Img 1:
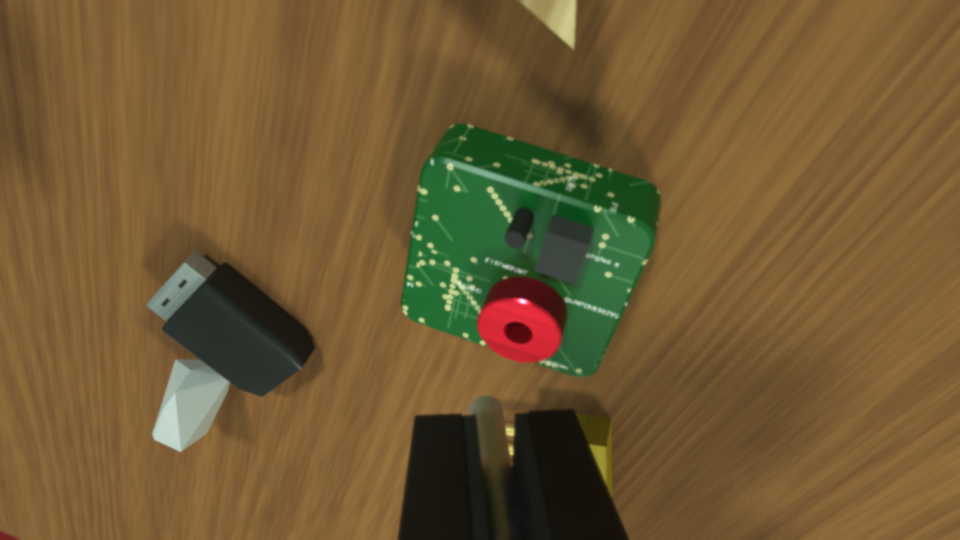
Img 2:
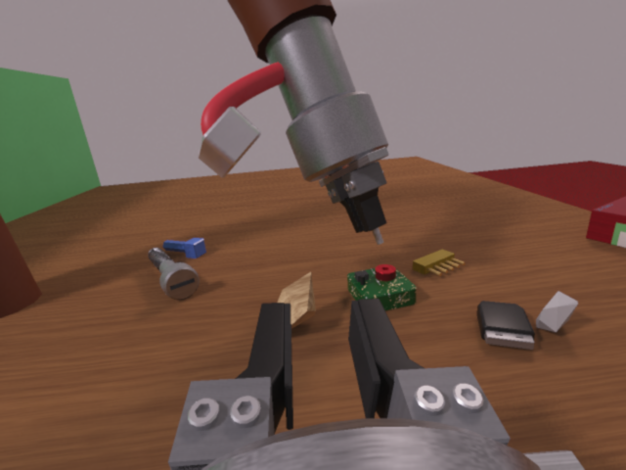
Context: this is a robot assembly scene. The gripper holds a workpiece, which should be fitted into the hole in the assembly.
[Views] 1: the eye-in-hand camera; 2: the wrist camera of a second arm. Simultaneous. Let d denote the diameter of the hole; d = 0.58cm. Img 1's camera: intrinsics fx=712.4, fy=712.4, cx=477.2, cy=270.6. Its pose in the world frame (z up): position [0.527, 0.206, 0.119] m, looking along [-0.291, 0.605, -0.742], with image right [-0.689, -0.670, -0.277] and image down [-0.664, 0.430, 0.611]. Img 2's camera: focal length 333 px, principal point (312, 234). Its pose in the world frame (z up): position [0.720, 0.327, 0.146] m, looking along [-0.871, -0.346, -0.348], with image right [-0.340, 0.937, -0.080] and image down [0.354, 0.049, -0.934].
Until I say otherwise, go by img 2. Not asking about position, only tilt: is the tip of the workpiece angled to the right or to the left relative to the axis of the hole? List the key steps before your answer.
Tip at (380, 243)
10 mm back along its center line: (375, 231)
If it were straight, that would be at (380, 231)
The difference has a component of 4.5 px to the left
At about 1.31 px/mm, that's 4.5 / 1.31 = 3.4 mm
Its back end leans asin(3.4 / 10) = 20° that way, so its tip points to the right
Final answer: Right
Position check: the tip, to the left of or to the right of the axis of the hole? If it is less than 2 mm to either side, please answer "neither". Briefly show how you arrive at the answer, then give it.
Tip at (380, 243), hole at (385, 268)
Gap along the axis ≈ 23.4 mm
Pushed straight in, it lands at (380, 270)
Its miss has a component of 4.6 px to the left
Scale that way ≈ 1.26 px/mm
Offset = 4.6 / 1.26 = 3.7 mm
Final answer: Left
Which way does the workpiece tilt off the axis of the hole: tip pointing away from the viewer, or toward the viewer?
Toward
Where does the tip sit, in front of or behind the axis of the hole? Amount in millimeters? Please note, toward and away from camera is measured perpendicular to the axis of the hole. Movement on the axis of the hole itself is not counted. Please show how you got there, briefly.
Img 2: tip at (380, 243), hole at (385, 268)
Img 1: tip at (485, 409), hole at (518, 332)
Let g be the gap along the axis, d the offset away from img 2's camera, and s the offset to the right in img 2
s ≈ -3.7 mm
In img 2 it looks 19.7 mm out along the axis: 0.89 g + 0.45 d = 19.7
In img 1 it looks -0.9 mm across the axis (right is positive): 0.92 d - 0.4 s = -0.9
Solving: g = 23.4 mm, d = -2.6 mm
Final answer: 2.6 mm in front
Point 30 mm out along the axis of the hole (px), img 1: (474, 457)
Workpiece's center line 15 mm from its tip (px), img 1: (494, 475)
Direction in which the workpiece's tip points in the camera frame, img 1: [-0.07, -0.49, 0.87]
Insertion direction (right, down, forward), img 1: [0.28, -0.61, 0.74]
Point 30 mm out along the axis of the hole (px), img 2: (385, 234)
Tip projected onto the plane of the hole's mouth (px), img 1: (518, 315)
